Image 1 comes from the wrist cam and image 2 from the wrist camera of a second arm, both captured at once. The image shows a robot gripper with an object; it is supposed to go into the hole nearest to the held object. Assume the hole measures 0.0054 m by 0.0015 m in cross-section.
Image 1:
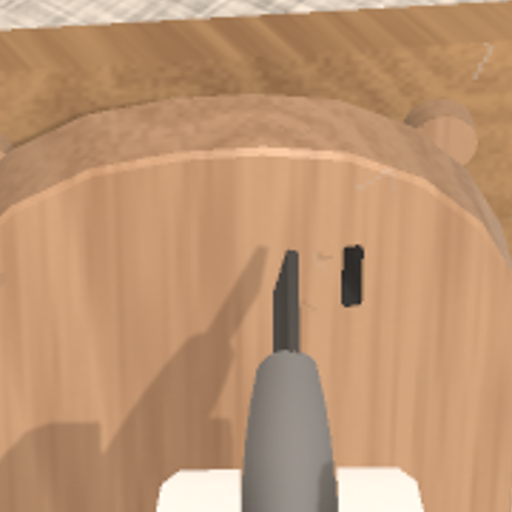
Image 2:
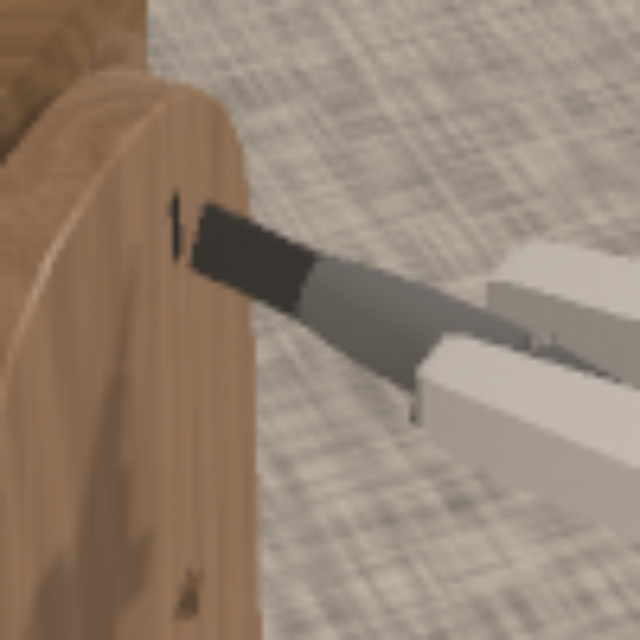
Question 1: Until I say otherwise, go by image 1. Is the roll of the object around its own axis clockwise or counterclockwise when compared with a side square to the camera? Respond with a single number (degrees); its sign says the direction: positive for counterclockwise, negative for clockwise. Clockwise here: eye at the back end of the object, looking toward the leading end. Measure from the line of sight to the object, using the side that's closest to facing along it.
-13

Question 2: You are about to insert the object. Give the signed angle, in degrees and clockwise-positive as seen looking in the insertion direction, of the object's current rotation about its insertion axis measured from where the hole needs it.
+11°

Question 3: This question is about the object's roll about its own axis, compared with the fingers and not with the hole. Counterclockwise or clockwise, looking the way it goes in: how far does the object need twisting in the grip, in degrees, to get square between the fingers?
counterclockwise, 13 degrees

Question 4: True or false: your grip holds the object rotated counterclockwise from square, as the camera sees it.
False

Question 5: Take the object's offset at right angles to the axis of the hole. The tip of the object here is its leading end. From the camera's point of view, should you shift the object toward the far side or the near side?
The far side

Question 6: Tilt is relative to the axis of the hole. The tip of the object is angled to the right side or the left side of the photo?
It is angled to the right side.

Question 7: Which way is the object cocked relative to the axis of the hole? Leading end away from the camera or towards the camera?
Towards
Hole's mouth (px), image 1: (352, 276)
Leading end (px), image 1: (285, 272)
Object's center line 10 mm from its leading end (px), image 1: (287, 395)
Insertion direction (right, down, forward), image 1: [-0.11, -0.48, 0.87]
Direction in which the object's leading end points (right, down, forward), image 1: [0.00, -0.61, 0.79]
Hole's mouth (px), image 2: (176, 227)
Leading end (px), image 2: (198, 234)
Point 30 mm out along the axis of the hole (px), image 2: (614, 340)
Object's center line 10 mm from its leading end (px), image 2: (336, 299)
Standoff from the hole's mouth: 3.9 mm
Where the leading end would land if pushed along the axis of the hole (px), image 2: (141, 219)
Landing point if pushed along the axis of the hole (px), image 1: (278, 233)

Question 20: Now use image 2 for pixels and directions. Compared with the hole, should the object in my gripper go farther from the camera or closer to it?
It should go farther from the camera.

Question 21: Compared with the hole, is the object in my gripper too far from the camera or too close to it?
It's too close to the camera.
